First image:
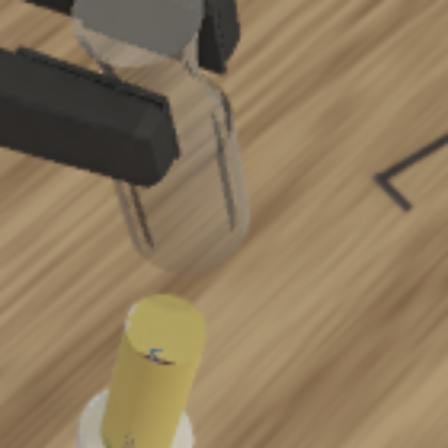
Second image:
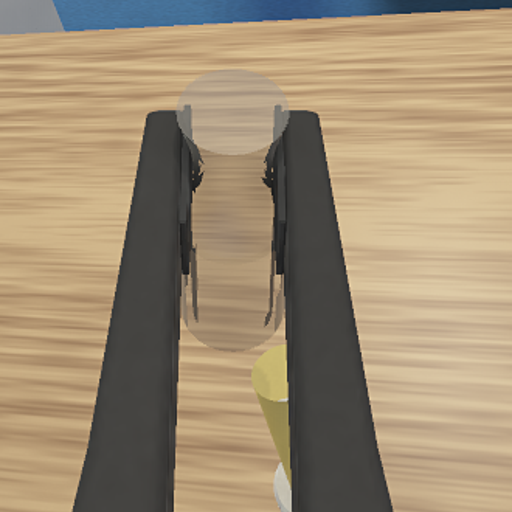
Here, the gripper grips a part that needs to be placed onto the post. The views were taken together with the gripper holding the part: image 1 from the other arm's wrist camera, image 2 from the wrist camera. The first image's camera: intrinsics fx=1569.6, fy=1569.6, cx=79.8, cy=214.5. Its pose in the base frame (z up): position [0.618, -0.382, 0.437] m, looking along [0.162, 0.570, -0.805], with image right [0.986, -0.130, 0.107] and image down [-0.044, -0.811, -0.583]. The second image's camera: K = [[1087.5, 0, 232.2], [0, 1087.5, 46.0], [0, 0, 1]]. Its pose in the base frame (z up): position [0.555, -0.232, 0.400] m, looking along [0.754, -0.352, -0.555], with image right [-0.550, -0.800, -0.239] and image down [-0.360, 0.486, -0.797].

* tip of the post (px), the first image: (166, 329)
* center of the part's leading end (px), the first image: (188, 219)
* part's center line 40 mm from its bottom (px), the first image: (144, 39)
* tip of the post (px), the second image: (284, 371)
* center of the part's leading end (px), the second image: (232, 305)
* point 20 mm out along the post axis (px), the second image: (256, 288)
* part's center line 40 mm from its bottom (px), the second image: (232, 137)
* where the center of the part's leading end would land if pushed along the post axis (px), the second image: (261, 385)
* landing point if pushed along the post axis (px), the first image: (165, 301)
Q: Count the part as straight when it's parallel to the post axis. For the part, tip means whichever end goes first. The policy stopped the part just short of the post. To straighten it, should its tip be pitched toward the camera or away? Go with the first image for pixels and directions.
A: Its tip should be pitched toward the camera.
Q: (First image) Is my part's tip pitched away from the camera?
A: Yes.
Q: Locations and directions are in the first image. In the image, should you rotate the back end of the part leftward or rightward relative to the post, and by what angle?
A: Rightward, 14°
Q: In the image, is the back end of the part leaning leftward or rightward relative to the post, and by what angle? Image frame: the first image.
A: Leftward, 14°
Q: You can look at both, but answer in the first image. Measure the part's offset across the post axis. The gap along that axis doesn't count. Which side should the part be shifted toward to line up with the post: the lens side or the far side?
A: the lens side
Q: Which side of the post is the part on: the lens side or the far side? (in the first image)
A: the far side
